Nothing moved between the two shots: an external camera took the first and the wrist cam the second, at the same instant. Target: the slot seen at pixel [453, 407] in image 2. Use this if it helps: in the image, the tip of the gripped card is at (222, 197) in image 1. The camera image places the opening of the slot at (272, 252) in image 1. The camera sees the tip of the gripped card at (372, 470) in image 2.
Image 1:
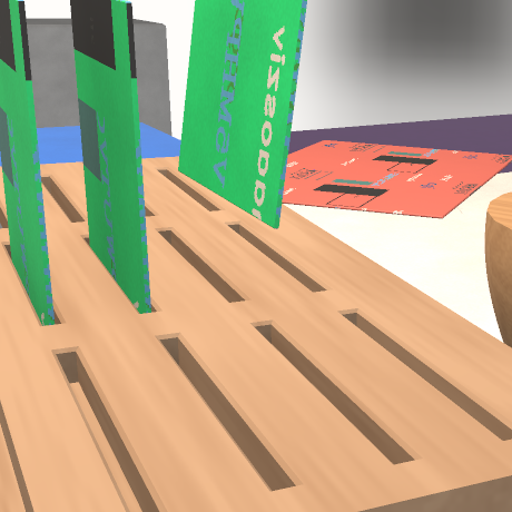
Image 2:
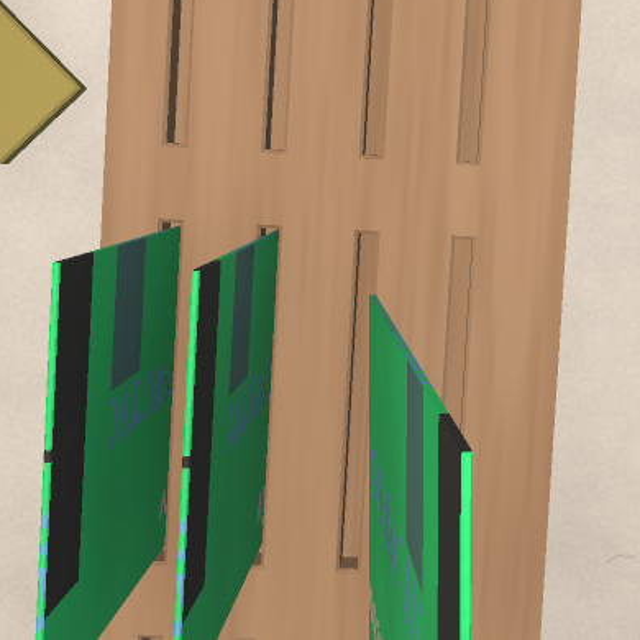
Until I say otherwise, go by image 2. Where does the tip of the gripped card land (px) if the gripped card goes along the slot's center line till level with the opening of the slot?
(378, 444)
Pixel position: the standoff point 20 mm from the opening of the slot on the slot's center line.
(454, 440)
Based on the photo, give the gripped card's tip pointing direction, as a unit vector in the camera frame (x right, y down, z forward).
[-0.20, -0.05, 0.98]
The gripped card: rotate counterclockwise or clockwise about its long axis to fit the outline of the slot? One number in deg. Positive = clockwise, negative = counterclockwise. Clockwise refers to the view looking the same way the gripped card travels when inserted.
+3
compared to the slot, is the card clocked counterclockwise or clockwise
counterclockwise
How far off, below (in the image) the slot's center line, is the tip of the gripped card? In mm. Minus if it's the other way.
+6.0
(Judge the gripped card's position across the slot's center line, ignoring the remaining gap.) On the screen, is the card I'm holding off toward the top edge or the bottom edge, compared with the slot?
bottom
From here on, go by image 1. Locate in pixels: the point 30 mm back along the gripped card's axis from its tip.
(240, 40)
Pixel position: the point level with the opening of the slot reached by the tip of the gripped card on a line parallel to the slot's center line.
(225, 267)
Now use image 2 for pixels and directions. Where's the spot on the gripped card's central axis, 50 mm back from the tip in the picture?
(410, 607)
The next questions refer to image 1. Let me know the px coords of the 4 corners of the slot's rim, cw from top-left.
(226, 222), (239, 221), (329, 289), (314, 291)
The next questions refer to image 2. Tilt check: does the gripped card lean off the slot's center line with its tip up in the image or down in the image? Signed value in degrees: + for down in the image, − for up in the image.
0
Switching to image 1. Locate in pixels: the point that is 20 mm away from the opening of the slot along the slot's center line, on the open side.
(270, 158)
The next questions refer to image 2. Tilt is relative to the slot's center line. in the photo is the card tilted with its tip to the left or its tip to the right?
left
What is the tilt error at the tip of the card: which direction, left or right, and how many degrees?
Left, 9°
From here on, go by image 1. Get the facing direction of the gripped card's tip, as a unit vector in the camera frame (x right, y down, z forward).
[-0.16, 0.96, 0.23]
